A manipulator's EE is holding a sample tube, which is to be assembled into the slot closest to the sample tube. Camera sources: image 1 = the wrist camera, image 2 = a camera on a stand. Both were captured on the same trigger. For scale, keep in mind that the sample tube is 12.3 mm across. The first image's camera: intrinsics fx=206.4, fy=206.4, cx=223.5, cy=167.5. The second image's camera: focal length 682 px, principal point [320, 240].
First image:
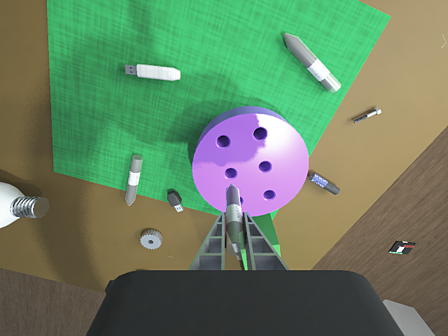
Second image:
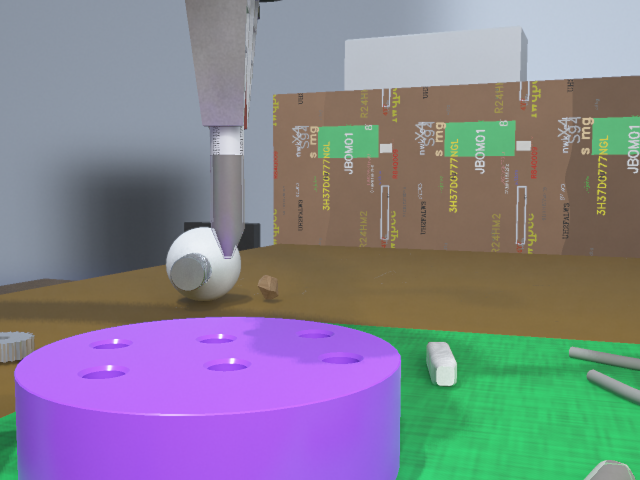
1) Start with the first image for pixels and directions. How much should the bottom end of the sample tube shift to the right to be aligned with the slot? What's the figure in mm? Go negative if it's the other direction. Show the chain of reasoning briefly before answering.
Tip at [231, 184], slot at [230, 173]
Gap along the axis ≈ 30.1 mm
Pushed straight in, it lands at [230, 170]
Its miss has a component of 0.5 px to the right
Scale that way ≈ 0.92 px/mm
Offset = 0.5 / 0.92 = 0.5 mm
Final answer: -0.5
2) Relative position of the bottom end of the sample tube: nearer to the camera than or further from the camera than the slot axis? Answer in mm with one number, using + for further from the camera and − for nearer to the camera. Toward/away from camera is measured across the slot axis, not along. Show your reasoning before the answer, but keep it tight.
The first image: tip at [231, 184], slot at [230, 173]
The second image: tip at [227, 258], slot at [216, 338]
Let g be the gap along the axis, d the offset away from the first image's camera, and s the offset to the right in the first image
s ≈ 0.6 mm
In the first image it looks 10.7 mm out along the axis: 0.49 g + 0.87 d = 10.7
In the second image it looks 29.2 mm out along the axis: 0.98 g + 0.01 d - 0.22 s = 29.2
Solving: g = 30.0 mm, d = -4.6 mm
Final answer: -4.6
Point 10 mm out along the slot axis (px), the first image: [230, 178]
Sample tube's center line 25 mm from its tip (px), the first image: [232, 200]
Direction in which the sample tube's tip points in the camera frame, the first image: [0.00, -0.46, 0.89]
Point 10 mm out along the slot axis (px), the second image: [216, 312]
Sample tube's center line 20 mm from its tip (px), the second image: [227, 204]
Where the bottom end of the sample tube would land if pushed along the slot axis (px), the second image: [228, 338]
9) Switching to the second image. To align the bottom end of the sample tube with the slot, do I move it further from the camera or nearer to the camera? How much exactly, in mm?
0.8 mm further
